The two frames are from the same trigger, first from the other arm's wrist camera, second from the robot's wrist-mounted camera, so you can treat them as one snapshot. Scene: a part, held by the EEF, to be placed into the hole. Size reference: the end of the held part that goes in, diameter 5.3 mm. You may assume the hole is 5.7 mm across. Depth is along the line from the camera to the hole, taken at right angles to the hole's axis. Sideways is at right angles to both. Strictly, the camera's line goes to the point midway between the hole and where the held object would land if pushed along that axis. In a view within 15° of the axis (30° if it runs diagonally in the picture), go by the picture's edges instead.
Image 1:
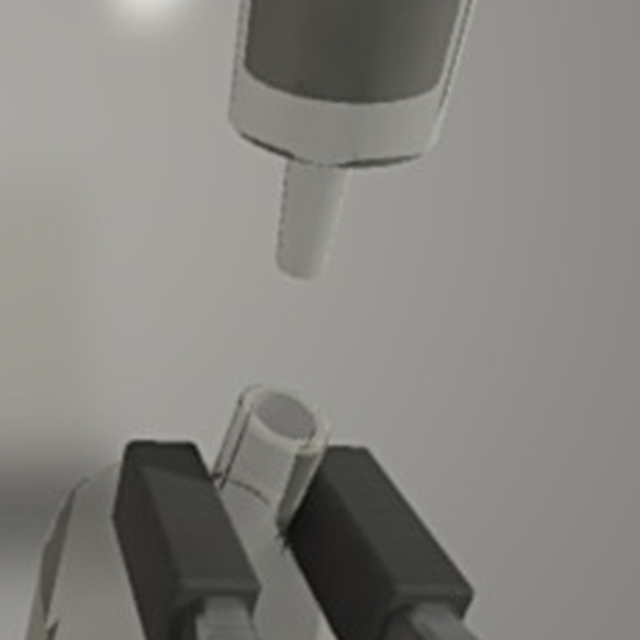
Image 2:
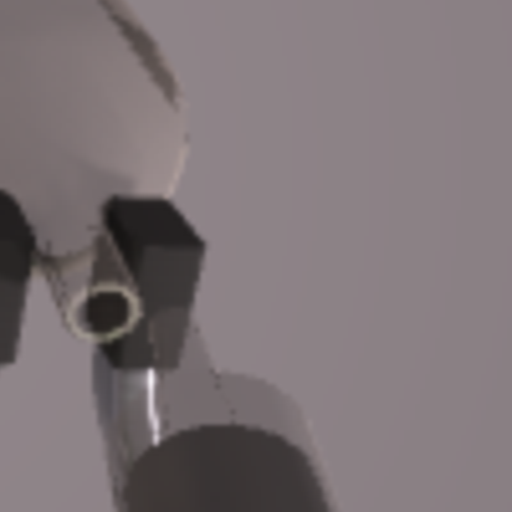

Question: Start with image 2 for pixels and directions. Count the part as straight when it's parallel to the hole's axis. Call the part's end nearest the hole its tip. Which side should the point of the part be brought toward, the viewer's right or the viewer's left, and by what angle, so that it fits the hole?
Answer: The viewer's left, 7.5°
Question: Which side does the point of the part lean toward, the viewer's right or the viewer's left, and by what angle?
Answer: The viewer's right, 7.5°
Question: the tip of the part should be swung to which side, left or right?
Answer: left
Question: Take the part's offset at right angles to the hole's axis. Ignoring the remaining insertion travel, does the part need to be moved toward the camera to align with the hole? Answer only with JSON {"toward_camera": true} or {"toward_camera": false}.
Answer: {"toward_camera": false}
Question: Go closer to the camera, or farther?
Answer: Farther.
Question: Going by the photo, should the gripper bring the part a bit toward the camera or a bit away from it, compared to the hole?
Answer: A bit away from the camera, 5.9 mm.
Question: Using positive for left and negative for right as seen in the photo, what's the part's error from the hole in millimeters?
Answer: -5.5 mm
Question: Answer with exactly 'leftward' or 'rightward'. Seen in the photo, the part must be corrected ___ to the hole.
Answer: leftward
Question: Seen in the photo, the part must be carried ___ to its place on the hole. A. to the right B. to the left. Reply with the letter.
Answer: B
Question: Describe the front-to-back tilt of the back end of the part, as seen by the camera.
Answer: Leaning toward the camera
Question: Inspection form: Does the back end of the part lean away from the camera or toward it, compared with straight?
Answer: The back end leans 4.7° toward the camera.
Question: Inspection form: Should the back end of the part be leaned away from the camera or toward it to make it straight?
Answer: The back end should be leaned 4.7° away from the camera.
